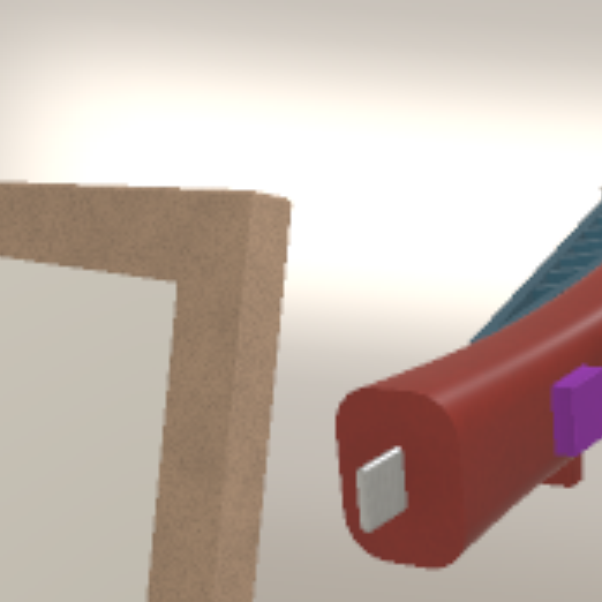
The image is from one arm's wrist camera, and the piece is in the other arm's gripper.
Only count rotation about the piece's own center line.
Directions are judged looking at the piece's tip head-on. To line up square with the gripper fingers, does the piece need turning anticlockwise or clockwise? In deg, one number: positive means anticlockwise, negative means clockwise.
10
